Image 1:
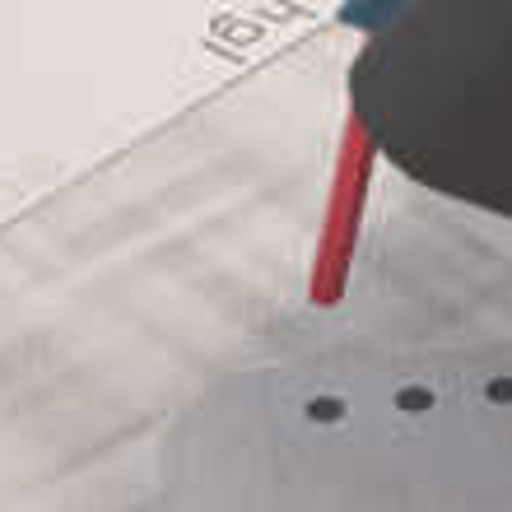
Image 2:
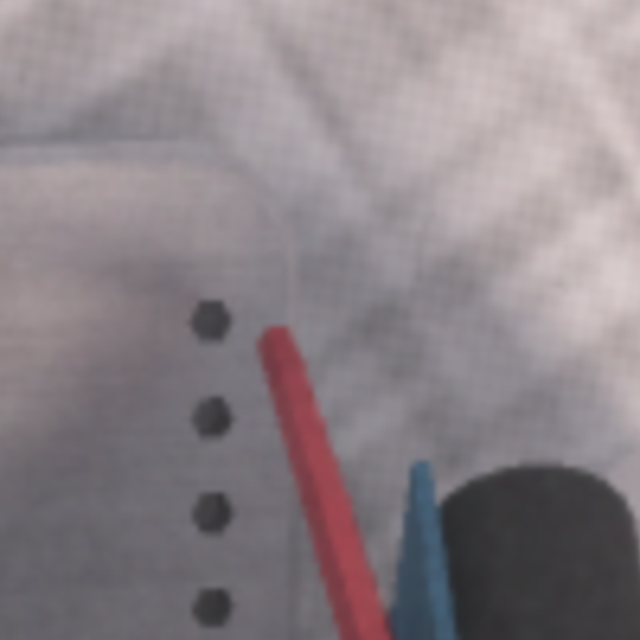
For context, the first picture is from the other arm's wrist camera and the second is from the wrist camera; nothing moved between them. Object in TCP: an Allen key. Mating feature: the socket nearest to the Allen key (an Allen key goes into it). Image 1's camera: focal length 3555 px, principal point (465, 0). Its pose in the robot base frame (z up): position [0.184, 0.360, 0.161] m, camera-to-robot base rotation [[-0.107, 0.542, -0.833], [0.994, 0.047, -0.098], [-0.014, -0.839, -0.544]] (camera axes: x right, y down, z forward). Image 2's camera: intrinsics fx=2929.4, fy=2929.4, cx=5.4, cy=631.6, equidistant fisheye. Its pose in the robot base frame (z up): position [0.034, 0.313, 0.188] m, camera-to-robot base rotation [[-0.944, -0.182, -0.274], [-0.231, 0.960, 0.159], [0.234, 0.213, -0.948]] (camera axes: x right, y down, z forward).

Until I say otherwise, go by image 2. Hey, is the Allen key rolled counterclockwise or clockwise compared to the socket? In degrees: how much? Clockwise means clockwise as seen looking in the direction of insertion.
Unclear from this view: probably between 24 degrees clockwise and 15 degrees counterclockwise. A closer look or another angle would help.
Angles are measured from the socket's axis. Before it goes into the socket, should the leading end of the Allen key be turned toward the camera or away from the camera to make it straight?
toward
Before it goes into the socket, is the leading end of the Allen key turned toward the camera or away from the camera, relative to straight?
away
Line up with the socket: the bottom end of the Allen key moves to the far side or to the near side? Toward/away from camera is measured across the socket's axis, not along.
near side
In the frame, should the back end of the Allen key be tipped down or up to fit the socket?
up
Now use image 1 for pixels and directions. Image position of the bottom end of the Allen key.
(324, 294)
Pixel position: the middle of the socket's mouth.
(324, 409)
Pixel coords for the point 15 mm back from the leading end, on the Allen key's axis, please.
(352, 171)
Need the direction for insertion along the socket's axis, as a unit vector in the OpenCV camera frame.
[0.01, 0.84, 0.54]
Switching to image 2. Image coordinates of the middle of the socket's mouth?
(211, 322)
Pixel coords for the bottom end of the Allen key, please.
(276, 344)
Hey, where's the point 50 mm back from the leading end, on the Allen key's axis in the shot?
(353, 591)
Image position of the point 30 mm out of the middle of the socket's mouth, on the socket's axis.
(346, 373)
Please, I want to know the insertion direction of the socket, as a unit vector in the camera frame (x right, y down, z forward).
[-0.23, -0.21, 0.95]
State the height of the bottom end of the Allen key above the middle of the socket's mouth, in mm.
10.4 mm
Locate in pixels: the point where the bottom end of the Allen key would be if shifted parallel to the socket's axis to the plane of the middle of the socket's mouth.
(233, 327)
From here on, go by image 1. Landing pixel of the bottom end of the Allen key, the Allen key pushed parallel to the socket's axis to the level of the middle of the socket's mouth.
(328, 395)
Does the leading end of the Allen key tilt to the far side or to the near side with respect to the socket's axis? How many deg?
far side, 13 degrees
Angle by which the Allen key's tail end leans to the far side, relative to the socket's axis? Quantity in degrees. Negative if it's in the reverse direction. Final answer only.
-13
